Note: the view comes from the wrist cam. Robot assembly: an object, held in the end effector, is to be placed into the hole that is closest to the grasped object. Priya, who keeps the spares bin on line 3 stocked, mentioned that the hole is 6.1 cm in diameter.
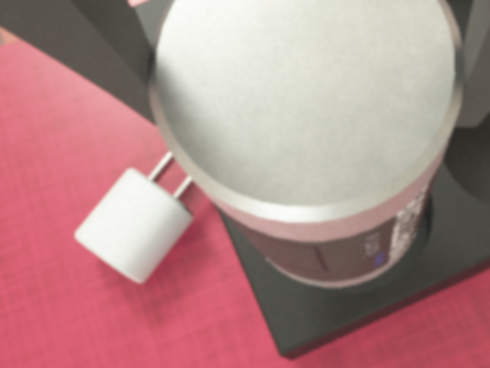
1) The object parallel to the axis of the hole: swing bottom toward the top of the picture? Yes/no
no

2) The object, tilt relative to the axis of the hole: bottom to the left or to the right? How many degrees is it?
0°

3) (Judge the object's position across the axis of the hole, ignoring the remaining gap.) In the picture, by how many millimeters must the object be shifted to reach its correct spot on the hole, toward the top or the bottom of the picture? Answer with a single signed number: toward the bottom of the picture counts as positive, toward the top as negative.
-6 mm
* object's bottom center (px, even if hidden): [333, 199]
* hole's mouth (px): [348, 209]
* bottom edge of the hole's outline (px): [347, 293]
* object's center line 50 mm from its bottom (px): [323, 147]
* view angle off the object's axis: 14°
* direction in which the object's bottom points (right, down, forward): [0.00, 0.20, 0.98]
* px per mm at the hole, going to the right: 2.8
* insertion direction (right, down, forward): [0.00, 0.24, 0.97]
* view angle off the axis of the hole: 15°
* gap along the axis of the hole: 34 mm
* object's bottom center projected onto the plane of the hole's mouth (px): [338, 225]
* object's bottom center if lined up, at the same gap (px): [345, 179]
